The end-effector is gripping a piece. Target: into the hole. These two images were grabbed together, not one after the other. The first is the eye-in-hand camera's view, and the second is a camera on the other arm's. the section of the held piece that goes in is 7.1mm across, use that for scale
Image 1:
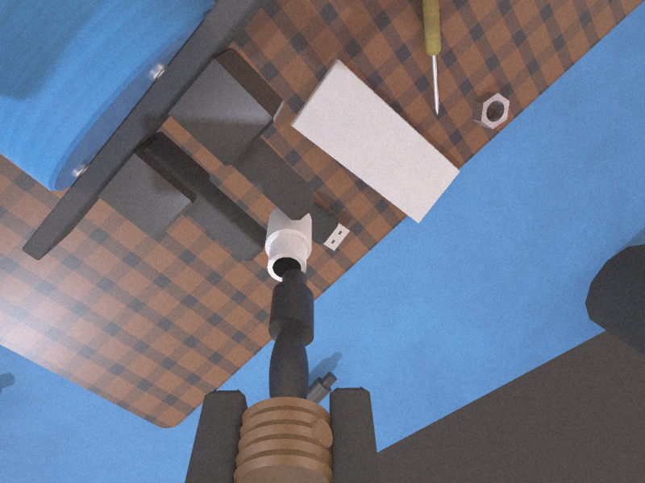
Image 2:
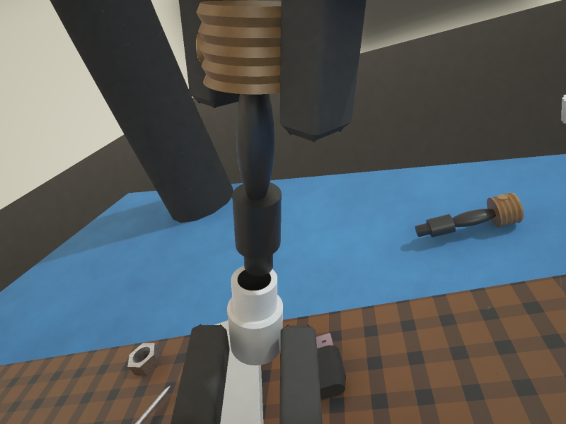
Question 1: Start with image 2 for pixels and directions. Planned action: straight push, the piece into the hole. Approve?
Not yet. Shift the piece 0.001 m left and 0.004 m to the near side. Then guide it straight in.
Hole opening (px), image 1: (286, 268)
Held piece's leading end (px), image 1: (294, 277)
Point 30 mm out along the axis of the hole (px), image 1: (280, 353)
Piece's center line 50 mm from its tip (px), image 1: (285, 450)
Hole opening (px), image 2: (254, 278)
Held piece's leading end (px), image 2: (258, 266)
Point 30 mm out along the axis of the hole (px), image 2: (250, 163)
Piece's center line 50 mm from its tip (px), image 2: (253, 47)
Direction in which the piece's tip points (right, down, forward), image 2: [-0.02, 0.85, 0.53]
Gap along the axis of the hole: 0.000 m
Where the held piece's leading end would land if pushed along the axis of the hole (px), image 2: (258, 268)
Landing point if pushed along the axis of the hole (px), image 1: (294, 276)
